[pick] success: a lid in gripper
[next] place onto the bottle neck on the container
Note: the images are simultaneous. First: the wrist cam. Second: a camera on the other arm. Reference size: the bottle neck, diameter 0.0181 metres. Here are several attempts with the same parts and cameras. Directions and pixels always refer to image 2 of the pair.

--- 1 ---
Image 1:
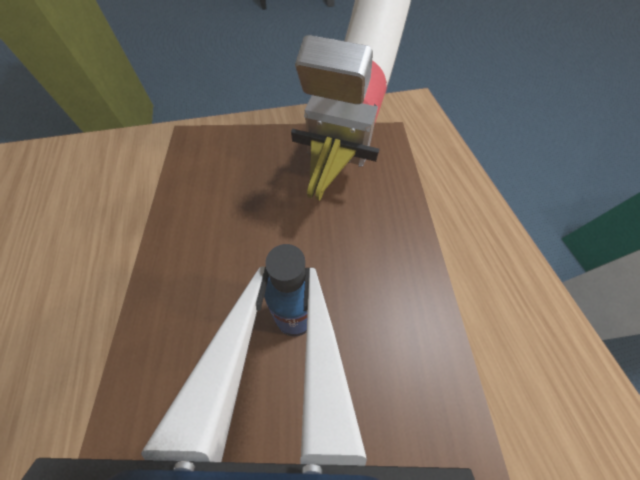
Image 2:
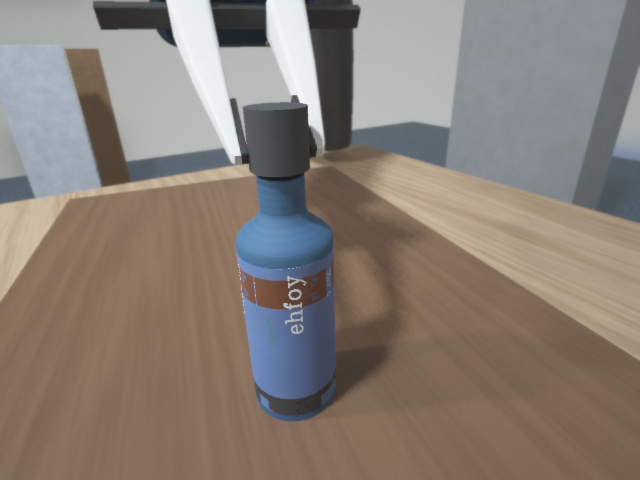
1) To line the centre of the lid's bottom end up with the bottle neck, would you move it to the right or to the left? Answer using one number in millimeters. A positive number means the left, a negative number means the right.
0

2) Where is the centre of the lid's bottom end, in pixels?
(280, 168)

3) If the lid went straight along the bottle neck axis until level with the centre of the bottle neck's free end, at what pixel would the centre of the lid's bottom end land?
(280, 174)

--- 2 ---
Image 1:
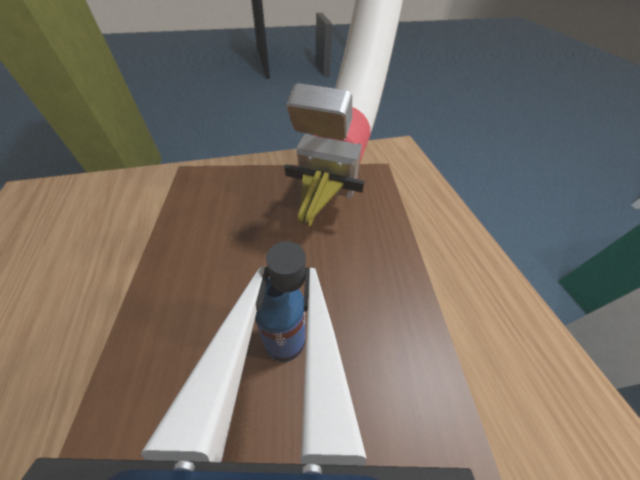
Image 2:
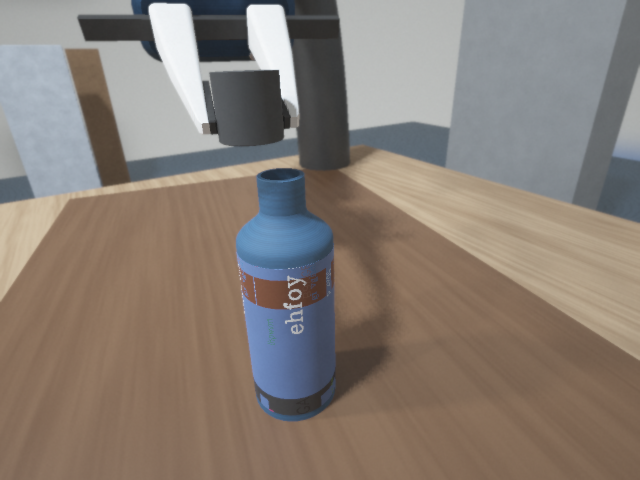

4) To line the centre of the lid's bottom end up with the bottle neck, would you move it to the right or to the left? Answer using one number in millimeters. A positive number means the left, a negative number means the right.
-9

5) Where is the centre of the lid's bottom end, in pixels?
(252, 139)

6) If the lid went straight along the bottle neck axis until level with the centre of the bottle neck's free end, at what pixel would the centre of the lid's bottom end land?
(256, 177)

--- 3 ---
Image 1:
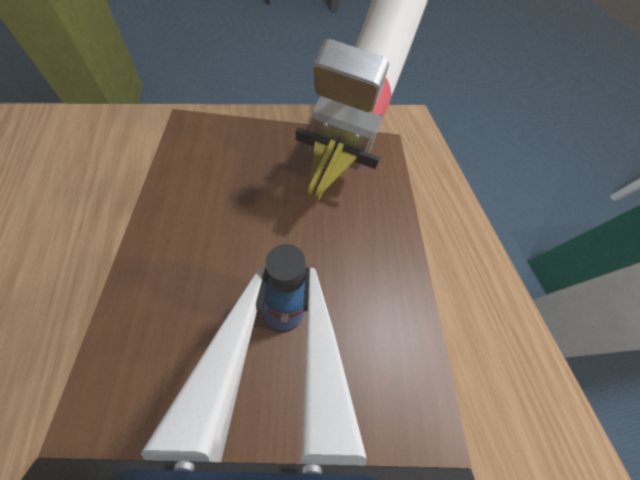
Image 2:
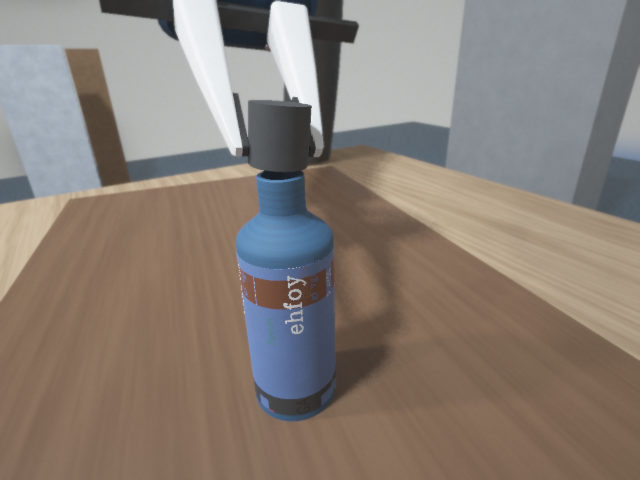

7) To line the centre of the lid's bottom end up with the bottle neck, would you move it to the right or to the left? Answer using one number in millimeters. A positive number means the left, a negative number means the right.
-1

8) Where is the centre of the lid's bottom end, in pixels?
(278, 164)

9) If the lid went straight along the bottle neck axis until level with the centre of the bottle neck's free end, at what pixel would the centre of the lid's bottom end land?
(278, 171)
